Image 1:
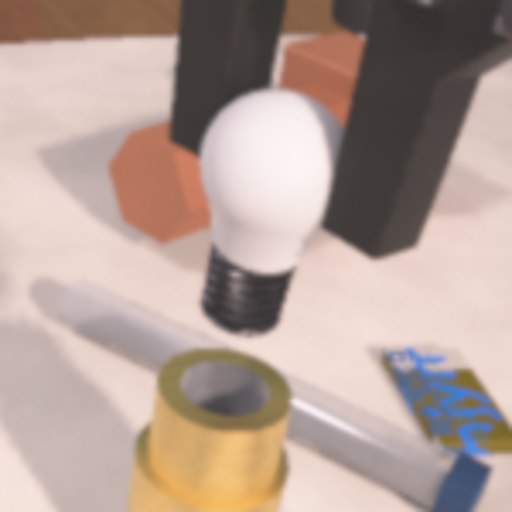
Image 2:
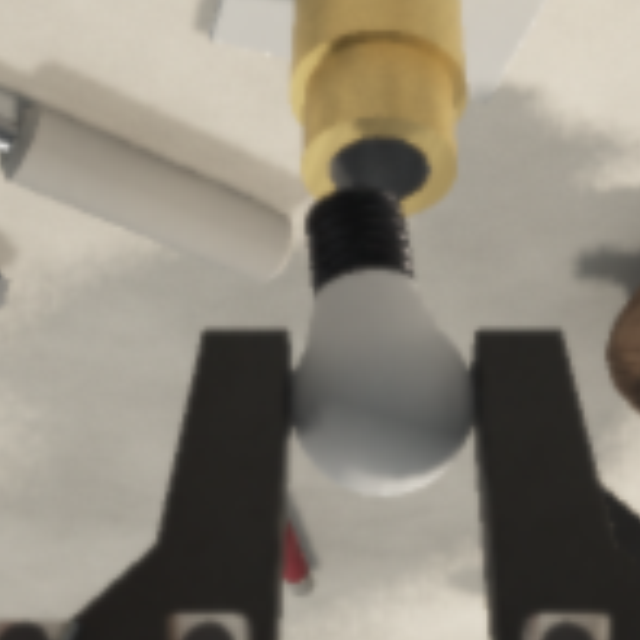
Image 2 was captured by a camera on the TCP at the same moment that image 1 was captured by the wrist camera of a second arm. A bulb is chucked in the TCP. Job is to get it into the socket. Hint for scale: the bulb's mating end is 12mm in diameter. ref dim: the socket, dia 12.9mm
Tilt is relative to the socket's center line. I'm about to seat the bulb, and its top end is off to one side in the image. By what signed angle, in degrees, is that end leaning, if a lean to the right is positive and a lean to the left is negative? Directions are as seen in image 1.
4°
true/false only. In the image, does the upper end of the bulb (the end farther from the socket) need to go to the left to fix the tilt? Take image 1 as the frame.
true
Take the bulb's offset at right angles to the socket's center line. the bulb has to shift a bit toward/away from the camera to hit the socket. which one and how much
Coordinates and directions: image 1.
toward, 5.0 mm
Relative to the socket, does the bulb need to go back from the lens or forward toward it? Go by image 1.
Forward toward the lens, 5.0 mm.
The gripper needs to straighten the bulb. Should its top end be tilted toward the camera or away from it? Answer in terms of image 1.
away
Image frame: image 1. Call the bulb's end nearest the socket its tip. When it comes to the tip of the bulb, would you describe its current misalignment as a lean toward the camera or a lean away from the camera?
Away
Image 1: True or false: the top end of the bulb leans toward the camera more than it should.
True
